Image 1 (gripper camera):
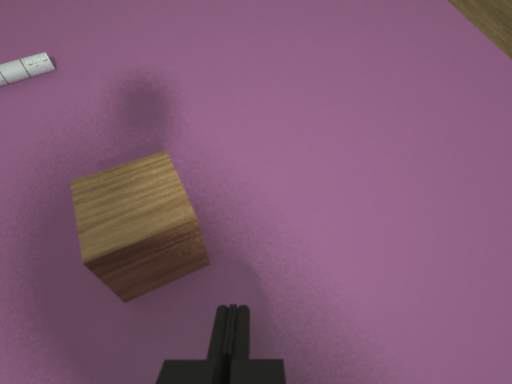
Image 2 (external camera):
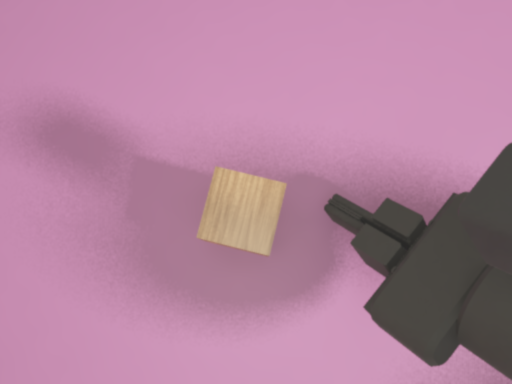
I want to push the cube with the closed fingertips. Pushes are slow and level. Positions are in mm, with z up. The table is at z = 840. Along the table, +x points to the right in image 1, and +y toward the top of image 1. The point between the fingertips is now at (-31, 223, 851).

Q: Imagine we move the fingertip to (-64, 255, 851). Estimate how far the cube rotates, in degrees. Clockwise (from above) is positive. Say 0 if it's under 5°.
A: 0
